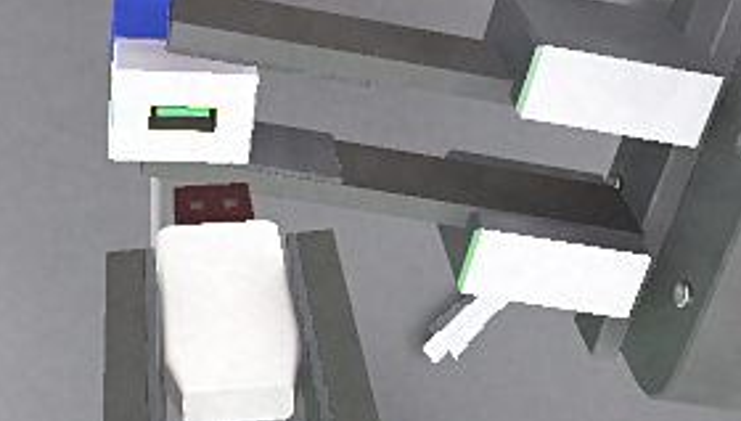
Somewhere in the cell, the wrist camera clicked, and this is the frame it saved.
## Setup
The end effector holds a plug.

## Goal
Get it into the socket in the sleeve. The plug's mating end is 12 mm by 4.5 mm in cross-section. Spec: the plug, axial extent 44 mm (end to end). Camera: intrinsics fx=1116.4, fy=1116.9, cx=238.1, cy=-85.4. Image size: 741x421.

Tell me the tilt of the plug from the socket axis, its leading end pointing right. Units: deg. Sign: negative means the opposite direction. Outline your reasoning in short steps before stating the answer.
Leading end at (210, 195)
30 mm back along its center line: (227, 324)
If it were straight, that would be at (229, 324)
The difference has a component of 1.2 px left
At about 7.44 px/mm, that's 1.2 / 7.44 = 0.2 mm
Its rear end leans asin(0.2 / 30) = 0° that way
So: 0
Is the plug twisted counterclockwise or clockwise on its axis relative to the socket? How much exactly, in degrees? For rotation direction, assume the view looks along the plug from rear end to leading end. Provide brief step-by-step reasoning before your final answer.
Across its leading end, its midline runs from (173, 197) to (248, 193)
Matched to the socket, that would run from (173, 194) to (247, 196)
So it's rolled about 6° counterclockwise
So: 6° counterclockwise
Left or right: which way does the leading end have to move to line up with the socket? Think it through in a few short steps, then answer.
Leading end at (210, 195), socket at (183, 118)
Gap along the axis ≈ 29.8 mm
Pushed straight in, it lands at (197, 101)
Its miss has a component of 16.3 px right
Scale that way ≈ 5.42 px/mm
Offset = 16.3 / 5.42 = 3.0 mm
So: left
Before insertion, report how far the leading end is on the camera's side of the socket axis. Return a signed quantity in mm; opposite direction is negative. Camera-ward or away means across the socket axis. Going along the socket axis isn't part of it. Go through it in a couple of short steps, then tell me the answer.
Leading end at (210, 195), socket at (183, 118)
Gap along the axis ≈ 29.8 mm
Pushed straight in, it lands at (197, 101)
Its miss has a component of 14.8 px toward the camera
Scale that way ≈ 4.73 px/mm
Offset = 14.8 / 4.73 = 3.1 mm
So: +3.1
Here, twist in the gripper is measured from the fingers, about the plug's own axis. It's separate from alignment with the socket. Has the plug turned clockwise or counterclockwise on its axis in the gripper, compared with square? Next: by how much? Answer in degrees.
3° clockwise
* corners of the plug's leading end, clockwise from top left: (172, 185), (248, 181), (248, 205), (173, 209)
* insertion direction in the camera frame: [-0.11, -0.35, 0.93]
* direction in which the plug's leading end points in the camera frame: [-0.10, -0.35, 0.93]
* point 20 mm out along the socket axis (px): (190, 179)
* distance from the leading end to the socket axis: 4.3 mm
